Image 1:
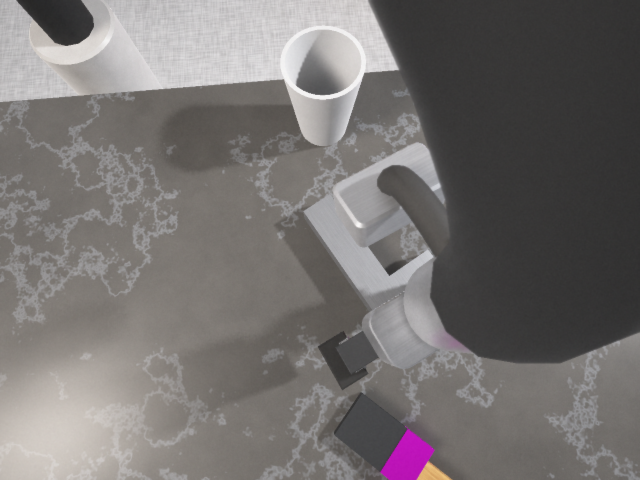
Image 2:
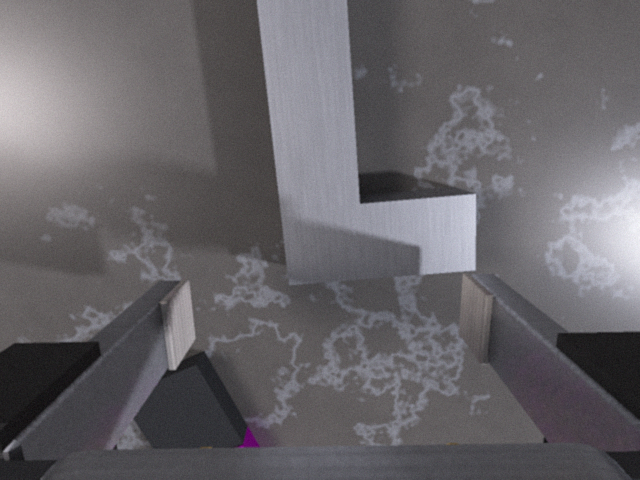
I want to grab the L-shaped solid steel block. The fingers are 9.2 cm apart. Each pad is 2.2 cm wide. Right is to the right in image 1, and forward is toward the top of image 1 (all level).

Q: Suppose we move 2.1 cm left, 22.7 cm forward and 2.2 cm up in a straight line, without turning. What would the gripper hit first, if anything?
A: The cup
